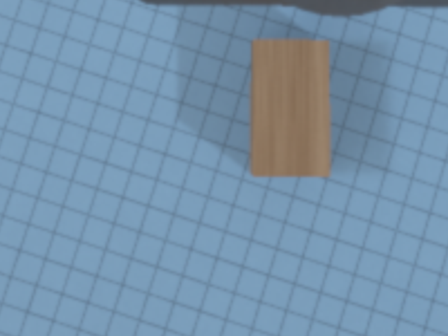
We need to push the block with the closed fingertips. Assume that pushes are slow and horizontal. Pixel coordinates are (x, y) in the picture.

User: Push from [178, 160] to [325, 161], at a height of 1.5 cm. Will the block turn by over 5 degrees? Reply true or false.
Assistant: true
